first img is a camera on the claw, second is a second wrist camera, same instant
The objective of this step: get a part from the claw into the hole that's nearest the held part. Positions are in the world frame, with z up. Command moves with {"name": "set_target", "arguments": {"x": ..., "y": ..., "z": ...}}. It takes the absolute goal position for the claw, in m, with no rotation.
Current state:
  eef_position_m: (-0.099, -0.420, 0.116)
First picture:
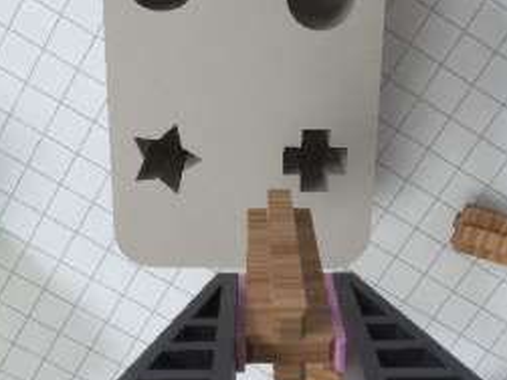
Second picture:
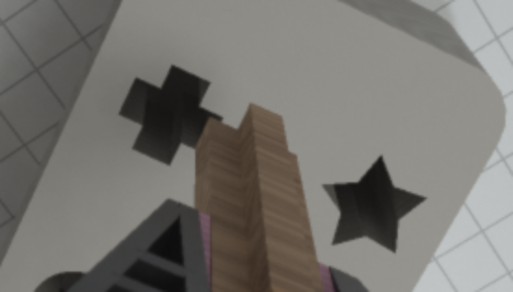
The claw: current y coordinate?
-0.420
